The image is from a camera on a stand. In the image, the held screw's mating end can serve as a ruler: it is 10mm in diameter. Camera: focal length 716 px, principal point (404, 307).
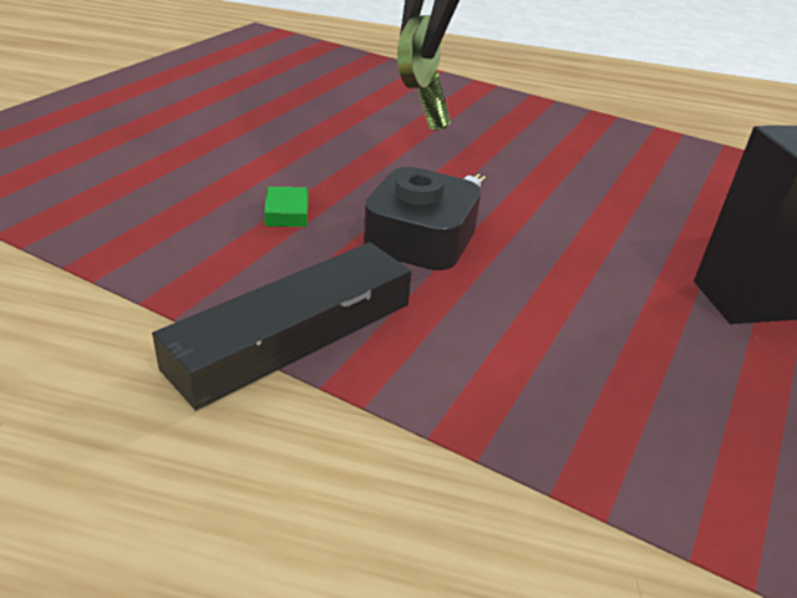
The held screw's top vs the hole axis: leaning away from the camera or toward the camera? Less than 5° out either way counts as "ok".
Toward
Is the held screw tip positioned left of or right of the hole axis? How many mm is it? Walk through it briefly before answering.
Tip at (439, 124), hole at (420, 179)
Gap along the axis ≈ 30.0 mm
Pushed straight in, it lands at (433, 186)
Its miss has a component of 13.6 px right
Scale that way ≈ 2.19 px/mm
Offset = 13.6 / 2.19 = 6.2 mm
Answer: Right, 6.2 mm
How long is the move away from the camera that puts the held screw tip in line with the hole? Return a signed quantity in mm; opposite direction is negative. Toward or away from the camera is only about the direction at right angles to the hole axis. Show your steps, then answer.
Tip at (439, 124), hole at (420, 179)
Gap along the axis ≈ 30.0 mm
Pushed straight in, it lands at (433, 186)
Its miss has a component of 5.4 px toward the camera
Scale that way ≈ 1.03 px/mm
Offset = 5.4 / 1.03 = 5.2 mm
Answer: 5.2
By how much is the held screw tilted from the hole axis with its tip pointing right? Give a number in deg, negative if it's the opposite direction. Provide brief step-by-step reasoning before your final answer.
Tip at (439, 124)
30 mm back along its center line: (422, 61)
If it were straight, that would be at (447, 53)
The difference has a component of 23.6 px left
At about 2.49 px/mm, that's 23.6 / 2.49 = 9.5 mm
Its top leans asin(9.5 / 30) = 18° that way, so its tip points right
Answer: 18
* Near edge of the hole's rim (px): (419, 185)
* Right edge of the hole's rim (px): (431, 180)
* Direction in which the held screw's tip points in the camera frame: [0.26, 0.66, 0.70]
